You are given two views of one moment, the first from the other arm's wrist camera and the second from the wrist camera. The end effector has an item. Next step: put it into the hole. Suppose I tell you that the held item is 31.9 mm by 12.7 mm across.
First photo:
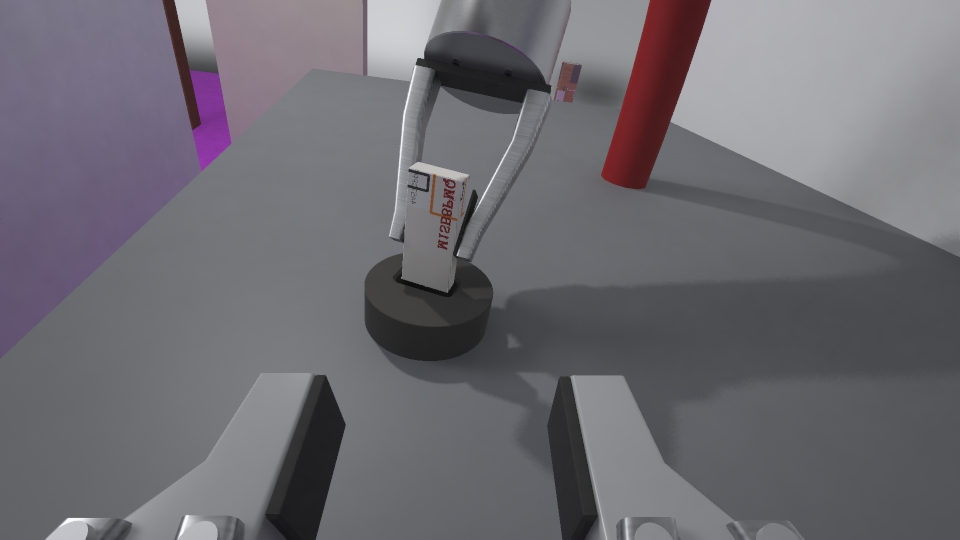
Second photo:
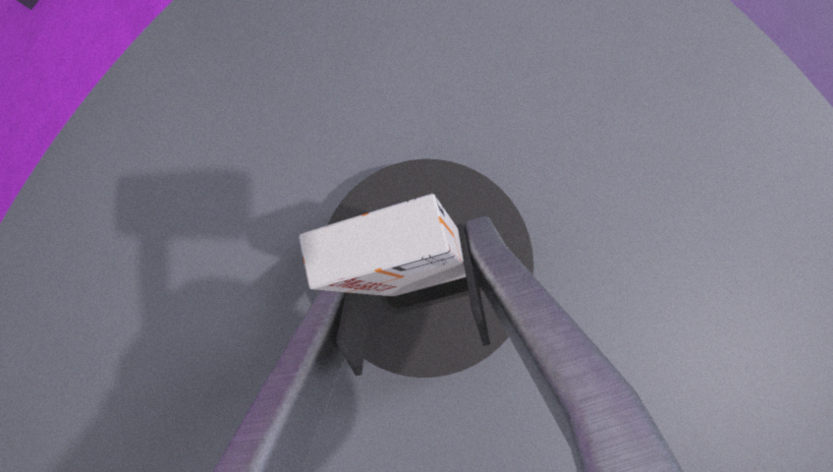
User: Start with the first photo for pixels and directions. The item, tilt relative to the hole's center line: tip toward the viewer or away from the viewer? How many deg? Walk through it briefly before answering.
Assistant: Tip at [427, 281]
50 mm back along its center line: [435, 212]
If it were straight, that would be at [434, 211]
The difference has a component of 0.1 px toward the viewer
At about 0.73 px/mm, that's 0.1 / 0.73 = 0.1 mm
Its tail end leans asin(0.1 / 50) = 0° that way
Answer: 0°
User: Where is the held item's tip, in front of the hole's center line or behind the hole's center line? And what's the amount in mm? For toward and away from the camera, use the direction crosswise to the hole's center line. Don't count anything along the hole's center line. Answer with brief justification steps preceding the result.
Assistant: Tip at [427, 281], hole at [427, 280]
Gap along the axis ≈ 0.3 mm
Pushed straight in, it lands at [427, 281]
Its miss has a component of 1.3 px toward the viewer
Scale that way ≈ 0.88 px/mm
Offset = 1.3 / 0.88 = 1.5 mm
Answer: 1.5 mm in front
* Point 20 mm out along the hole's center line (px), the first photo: [429, 254]
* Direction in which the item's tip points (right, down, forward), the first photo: [-0.16, 0.83, 0.54]
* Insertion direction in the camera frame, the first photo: [-0.15, 0.83, 0.54]
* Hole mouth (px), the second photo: [432, 271]
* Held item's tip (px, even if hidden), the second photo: [429, 269]
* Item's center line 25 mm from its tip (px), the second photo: [415, 263]
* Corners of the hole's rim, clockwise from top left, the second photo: [376, 259], [476, 231], [491, 284], [388, 311]
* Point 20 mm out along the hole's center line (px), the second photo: [422, 267]
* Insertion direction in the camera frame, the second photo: [0.19, 0.15, 0.97]
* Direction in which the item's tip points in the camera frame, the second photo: [0.20, 0.14, 0.97]
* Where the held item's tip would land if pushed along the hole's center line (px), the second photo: [429, 269]
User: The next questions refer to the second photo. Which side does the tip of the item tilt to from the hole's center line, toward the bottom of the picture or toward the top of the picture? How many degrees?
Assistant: 0°
